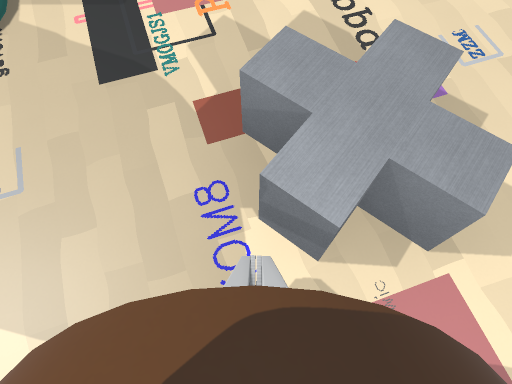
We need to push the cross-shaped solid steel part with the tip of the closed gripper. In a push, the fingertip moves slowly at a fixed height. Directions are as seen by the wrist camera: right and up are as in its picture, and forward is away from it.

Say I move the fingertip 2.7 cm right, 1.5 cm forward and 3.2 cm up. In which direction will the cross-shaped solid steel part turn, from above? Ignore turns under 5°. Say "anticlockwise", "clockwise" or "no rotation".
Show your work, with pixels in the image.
The push goes from (256, 266) to (338, 158).
In the image, it goes mostly up.
The center of mass is at (356, 138). Projected to the push's height, it's at (359, 133).
The push's line passes through the center of mass.
Pushing up, through the center of mass, slides it with almost no turn.
Answer: no rotation

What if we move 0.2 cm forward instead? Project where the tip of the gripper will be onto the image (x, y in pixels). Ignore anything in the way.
(256, 265)
